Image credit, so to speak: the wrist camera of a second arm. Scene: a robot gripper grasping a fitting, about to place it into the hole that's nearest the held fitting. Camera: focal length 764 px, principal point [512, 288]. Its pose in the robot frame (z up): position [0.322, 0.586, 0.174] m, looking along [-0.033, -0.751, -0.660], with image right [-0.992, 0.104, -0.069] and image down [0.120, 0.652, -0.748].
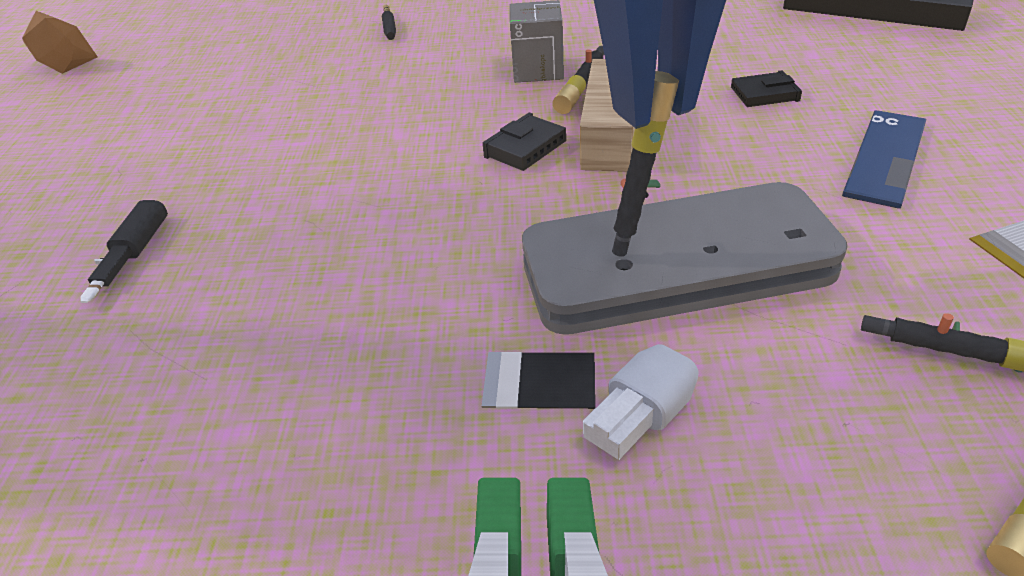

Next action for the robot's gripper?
Swing the fitting's rear end 10 deg left and 7 deg to the near side, pivoting on its tip. Move the fitting 0.16 cm right and 0.28 cm to the near side. Then push it straight in.
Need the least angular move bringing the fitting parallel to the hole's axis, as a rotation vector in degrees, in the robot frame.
[-5, 12, 0]
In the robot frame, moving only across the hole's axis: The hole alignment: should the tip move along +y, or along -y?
+y
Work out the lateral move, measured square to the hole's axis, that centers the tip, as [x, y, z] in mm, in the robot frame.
[-0.9, 3.1, 0.0]
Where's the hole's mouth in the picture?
[624, 264]
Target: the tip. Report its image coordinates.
[619, 252]
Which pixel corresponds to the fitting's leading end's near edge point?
[619, 256]
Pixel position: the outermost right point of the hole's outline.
[632, 264]
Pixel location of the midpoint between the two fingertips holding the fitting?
[653, 113]
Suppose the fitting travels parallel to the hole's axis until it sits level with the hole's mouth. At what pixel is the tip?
[619, 258]
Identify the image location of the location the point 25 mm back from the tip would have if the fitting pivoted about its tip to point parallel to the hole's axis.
[621, 185]
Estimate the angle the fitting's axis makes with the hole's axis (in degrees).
13 deg
